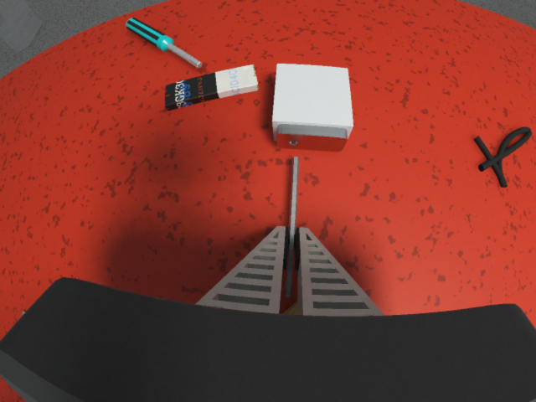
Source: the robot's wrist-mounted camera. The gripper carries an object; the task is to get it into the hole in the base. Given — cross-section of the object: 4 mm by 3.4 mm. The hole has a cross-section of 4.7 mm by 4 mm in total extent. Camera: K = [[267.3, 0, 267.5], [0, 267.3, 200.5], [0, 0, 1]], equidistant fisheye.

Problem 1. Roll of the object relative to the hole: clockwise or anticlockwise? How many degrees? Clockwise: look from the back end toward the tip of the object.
Hard to tell from this view: probably between 55° clockwise and 8° anticlockwise. I'd look again from closer, or from another side.
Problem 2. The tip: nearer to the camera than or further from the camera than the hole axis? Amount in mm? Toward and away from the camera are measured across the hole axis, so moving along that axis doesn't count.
further, 4 mm
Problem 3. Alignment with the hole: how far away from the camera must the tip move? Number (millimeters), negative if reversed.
-4
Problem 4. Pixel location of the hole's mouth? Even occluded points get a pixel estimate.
[293, 143]
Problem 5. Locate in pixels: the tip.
[295, 157]
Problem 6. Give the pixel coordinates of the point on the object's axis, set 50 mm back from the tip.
[291, 251]
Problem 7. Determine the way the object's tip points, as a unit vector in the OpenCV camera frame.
[0.07, -0.96, 0.26]
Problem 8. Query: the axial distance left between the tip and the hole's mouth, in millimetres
7 mm
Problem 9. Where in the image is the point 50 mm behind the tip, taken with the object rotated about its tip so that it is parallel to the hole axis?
[290, 251]
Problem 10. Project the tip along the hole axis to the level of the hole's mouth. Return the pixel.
[296, 146]
